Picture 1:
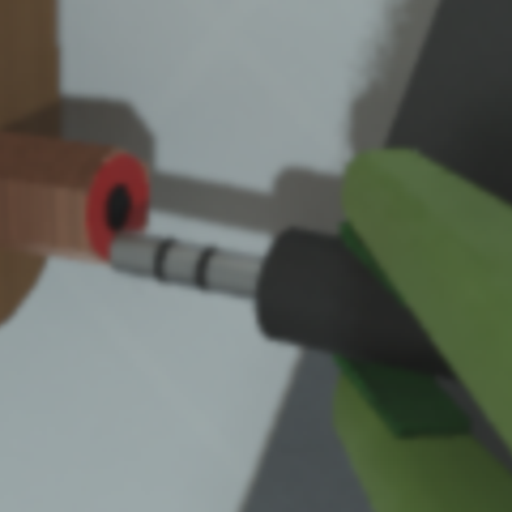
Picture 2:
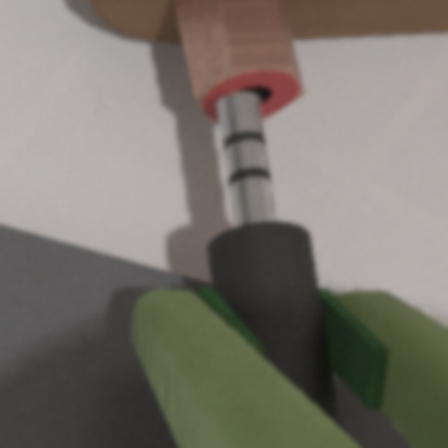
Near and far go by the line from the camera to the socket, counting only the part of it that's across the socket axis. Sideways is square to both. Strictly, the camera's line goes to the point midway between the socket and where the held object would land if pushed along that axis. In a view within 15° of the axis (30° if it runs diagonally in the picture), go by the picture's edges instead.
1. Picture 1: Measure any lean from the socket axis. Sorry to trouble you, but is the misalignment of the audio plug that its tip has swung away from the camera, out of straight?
No
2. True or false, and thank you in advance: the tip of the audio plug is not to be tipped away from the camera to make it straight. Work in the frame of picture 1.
False
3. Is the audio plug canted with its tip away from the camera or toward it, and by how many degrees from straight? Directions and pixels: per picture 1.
Tip toward the camera, 3.5°
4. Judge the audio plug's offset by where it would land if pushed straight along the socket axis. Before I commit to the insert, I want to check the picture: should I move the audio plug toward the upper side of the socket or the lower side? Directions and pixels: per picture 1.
Move it toward the upper side in the picture.
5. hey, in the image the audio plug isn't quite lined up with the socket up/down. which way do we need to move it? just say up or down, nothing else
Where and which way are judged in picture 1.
up
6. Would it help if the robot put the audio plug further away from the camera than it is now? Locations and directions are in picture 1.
Yes
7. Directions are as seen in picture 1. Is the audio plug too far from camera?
No
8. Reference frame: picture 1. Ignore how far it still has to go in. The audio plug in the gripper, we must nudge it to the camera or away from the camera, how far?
Away from the camera, 2.0 mm.
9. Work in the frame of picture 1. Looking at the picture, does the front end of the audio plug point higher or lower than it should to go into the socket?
higher
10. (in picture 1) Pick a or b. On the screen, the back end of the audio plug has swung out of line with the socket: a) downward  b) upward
a
